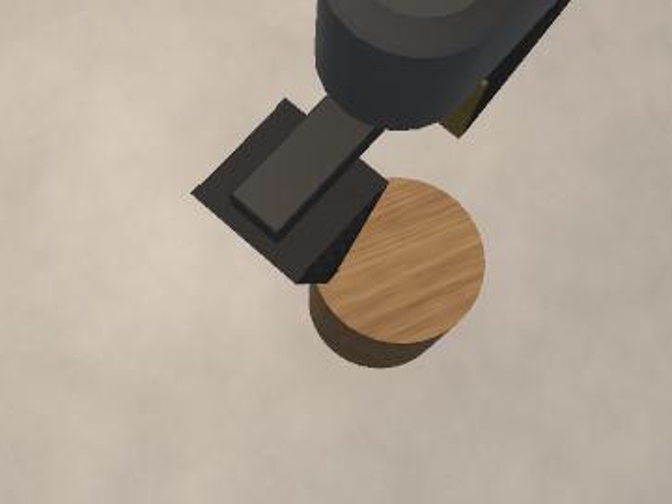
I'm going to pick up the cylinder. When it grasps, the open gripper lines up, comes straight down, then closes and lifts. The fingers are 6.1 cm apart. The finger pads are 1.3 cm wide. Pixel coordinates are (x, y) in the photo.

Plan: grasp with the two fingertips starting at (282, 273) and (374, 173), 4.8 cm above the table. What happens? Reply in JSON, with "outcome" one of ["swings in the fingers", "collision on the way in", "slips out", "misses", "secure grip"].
{"outcome": "slips out"}
